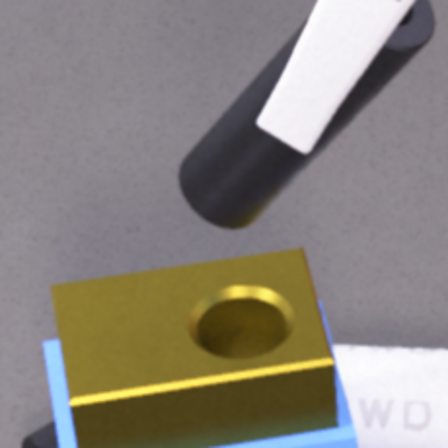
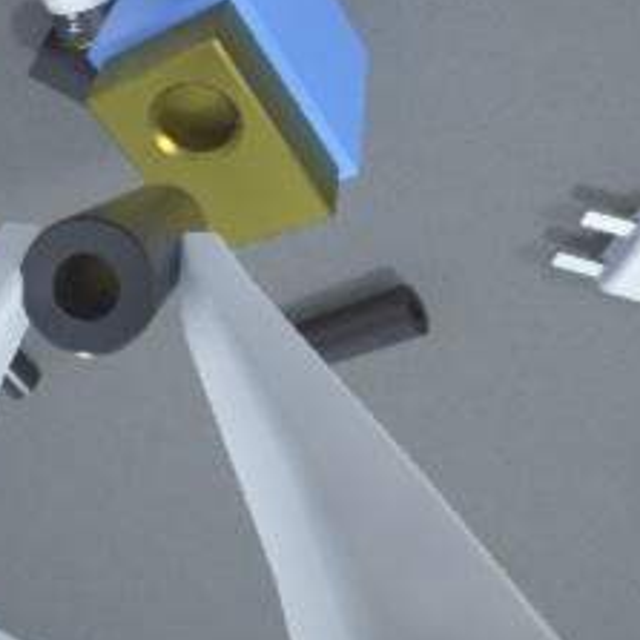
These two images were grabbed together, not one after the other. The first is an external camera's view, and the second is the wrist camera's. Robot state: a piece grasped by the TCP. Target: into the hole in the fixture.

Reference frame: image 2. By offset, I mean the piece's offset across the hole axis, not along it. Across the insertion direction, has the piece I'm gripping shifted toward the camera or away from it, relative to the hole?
It has shifted away from the camera.

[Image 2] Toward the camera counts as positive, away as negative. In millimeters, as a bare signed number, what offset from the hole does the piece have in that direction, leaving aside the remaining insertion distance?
-2

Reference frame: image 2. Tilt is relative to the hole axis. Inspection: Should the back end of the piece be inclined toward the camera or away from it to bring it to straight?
The back end should be inclined 34° away from the camera.

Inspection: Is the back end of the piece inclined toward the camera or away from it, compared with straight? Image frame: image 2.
The back end is inclined 34° toward the camera.
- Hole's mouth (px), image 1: [241, 322]
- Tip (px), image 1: [221, 187]
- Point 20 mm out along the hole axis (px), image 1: [235, 263]
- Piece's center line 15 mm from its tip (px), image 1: [249, 157]
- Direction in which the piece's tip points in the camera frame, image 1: [-0.54, 0.41, 0.73]
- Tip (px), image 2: [160, 228]
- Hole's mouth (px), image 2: [194, 123]
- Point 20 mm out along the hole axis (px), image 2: [180, 165]
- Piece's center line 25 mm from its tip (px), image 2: [144, 241]
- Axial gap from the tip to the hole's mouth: 43 mm
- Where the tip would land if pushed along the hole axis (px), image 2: [192, 129]
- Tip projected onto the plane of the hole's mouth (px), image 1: [234, 318]
